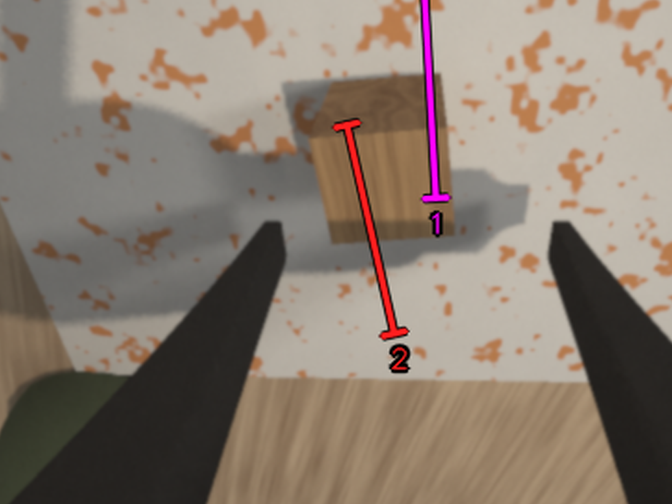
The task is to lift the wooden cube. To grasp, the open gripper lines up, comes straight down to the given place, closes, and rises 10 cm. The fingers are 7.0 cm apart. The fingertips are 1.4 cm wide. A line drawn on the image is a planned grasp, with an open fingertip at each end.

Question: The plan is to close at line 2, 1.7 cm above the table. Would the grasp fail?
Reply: Yes
